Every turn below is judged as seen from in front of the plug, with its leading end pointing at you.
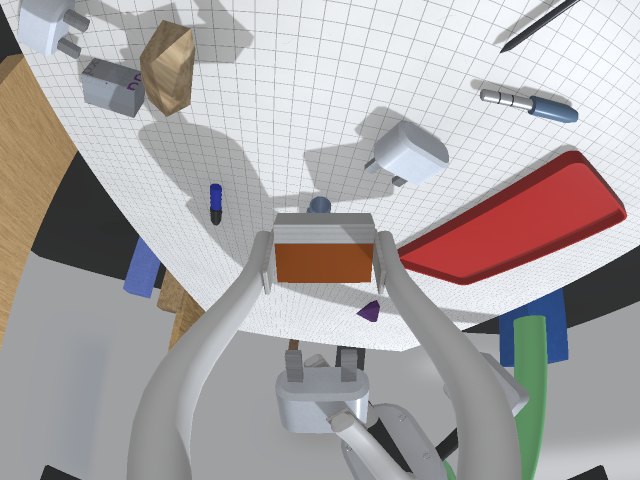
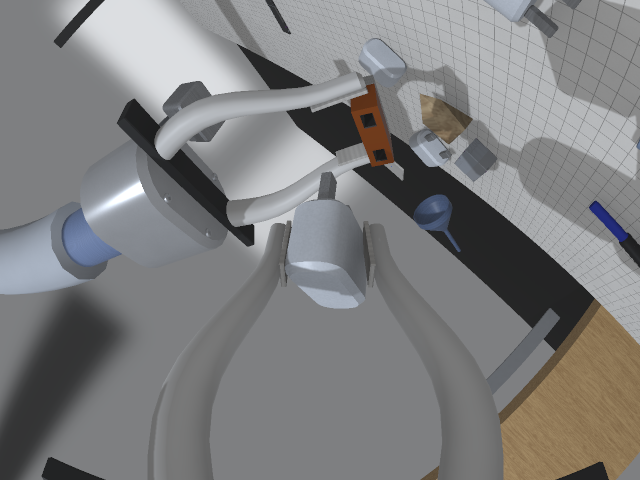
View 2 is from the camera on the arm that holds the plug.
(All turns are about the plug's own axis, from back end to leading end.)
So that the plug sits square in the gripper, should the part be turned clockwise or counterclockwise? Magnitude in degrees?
counterclockwise, 20°

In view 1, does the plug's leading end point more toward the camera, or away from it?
toward
